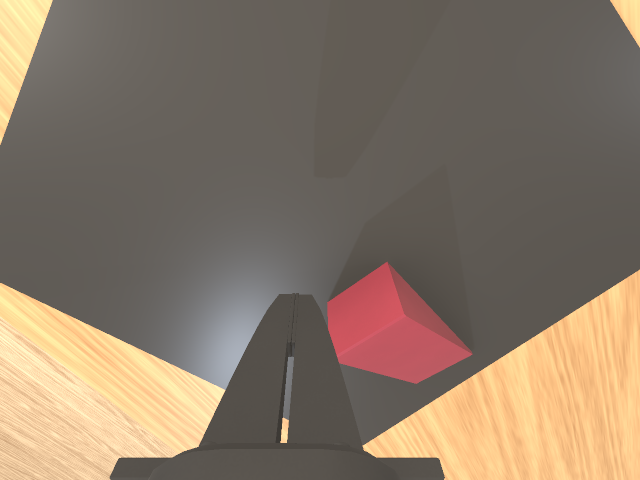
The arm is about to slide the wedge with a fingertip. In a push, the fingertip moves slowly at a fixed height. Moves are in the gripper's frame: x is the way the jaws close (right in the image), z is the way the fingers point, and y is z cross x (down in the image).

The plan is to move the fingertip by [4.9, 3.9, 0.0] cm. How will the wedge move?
It slides along with almost no turn.

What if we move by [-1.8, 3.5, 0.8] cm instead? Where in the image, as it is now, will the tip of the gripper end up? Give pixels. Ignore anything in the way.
[266, 337]

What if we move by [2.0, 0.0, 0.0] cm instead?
[334, 300]

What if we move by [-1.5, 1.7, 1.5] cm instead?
[271, 305]

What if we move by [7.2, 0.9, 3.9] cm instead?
[413, 270]
